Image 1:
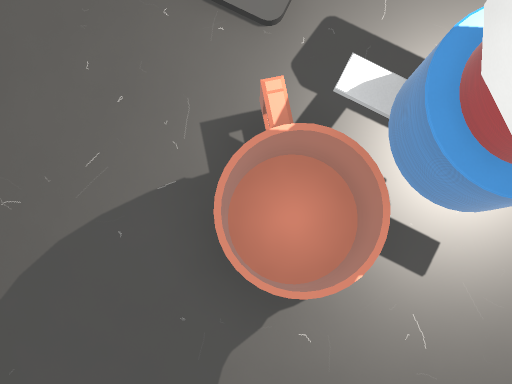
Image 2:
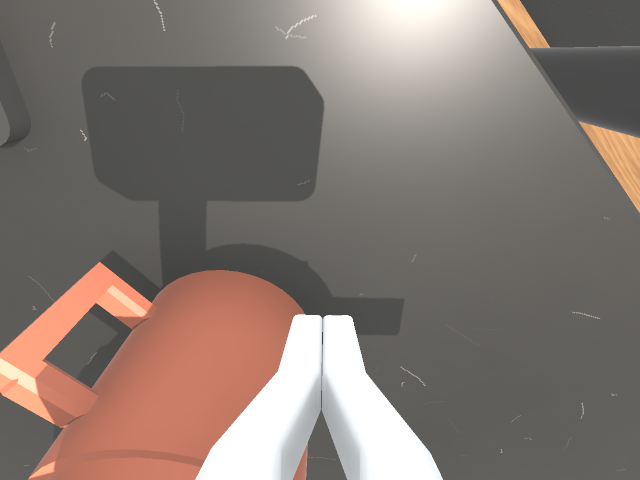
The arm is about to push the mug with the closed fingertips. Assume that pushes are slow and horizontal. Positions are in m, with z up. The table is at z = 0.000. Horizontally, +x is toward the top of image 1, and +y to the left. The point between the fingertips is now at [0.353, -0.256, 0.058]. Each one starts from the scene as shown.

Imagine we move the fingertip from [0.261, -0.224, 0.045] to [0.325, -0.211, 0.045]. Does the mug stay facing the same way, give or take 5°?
No.

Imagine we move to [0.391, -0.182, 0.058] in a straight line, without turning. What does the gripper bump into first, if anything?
The mug

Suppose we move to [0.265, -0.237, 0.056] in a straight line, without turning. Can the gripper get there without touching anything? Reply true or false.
true

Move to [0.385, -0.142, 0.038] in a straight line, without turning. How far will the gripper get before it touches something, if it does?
About 0.040 m
